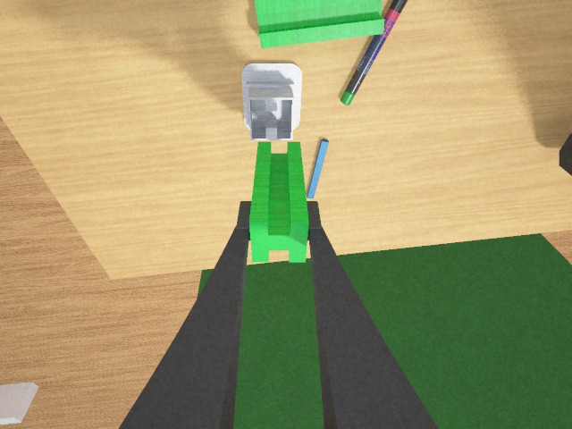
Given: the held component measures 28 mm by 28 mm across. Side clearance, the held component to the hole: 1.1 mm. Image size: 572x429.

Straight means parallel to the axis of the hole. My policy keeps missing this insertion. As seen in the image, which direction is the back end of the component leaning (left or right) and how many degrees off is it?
Left, 3 degrees
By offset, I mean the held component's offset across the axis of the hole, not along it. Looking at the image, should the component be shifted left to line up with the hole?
Yes
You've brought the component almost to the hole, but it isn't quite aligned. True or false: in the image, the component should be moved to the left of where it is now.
True
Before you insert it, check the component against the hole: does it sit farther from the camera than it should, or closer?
Farther
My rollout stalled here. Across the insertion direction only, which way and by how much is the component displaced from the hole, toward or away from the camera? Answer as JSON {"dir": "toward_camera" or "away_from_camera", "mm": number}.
{"dir": "away_from_camera", "mm": 15}
